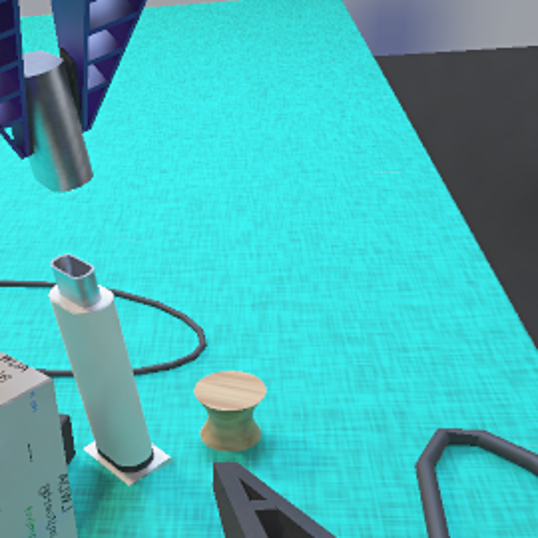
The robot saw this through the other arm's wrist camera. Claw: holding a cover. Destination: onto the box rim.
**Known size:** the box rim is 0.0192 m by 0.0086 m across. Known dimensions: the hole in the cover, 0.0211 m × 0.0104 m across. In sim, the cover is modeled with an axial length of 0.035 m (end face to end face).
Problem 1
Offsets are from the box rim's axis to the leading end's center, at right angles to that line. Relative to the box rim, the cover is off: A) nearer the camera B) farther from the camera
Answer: B
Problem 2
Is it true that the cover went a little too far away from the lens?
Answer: Yes
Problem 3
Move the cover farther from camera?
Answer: No
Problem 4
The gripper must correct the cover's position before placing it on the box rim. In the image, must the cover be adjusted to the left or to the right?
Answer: To the left
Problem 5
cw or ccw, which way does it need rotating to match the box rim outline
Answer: ccw
